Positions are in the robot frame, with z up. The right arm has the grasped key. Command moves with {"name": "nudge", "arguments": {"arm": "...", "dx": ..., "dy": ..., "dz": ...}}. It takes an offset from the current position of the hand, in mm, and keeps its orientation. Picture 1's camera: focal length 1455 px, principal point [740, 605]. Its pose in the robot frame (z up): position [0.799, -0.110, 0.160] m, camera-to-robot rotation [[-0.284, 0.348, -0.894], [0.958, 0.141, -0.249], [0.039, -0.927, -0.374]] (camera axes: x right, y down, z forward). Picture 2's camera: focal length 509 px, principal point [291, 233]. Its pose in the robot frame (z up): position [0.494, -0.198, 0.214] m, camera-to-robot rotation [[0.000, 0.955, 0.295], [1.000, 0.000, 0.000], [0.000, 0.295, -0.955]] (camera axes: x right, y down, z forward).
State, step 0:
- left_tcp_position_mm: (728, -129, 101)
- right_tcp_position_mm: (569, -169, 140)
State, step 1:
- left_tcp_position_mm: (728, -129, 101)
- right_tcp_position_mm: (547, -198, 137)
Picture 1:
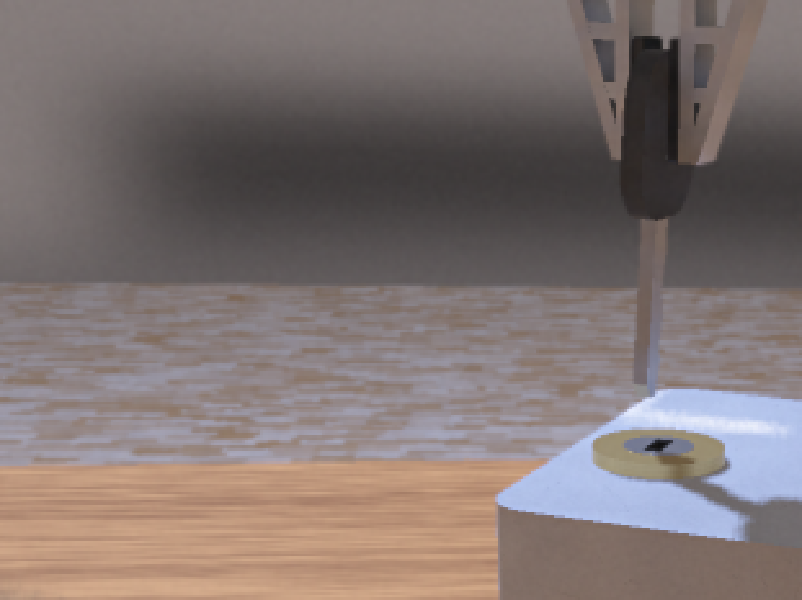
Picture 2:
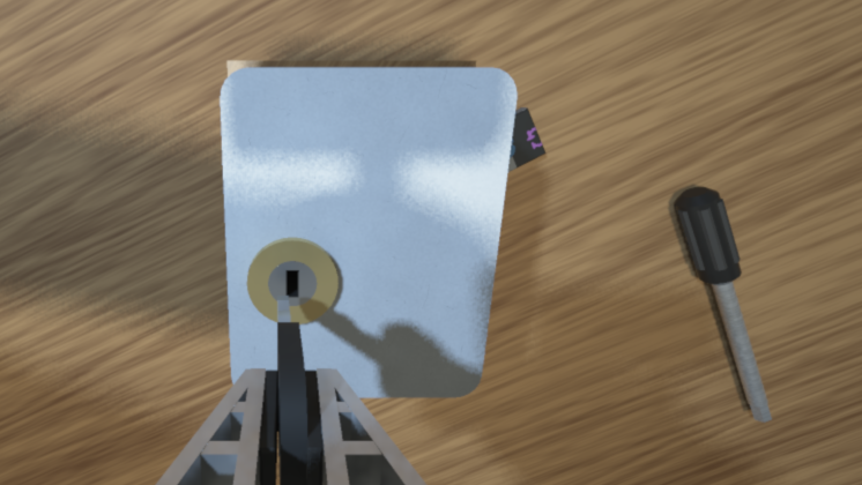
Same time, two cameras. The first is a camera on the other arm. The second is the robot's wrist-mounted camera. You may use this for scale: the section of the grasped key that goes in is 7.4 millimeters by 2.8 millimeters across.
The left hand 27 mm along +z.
{"name": "nudge", "arguments": {"arm": "left", "dx": 0, "dy": 0, "dz": 27}}
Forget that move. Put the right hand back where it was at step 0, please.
{"name": "nudge", "arguments": {"arm": "right", "dx": 22, "dy": 29, "dz": 3}}
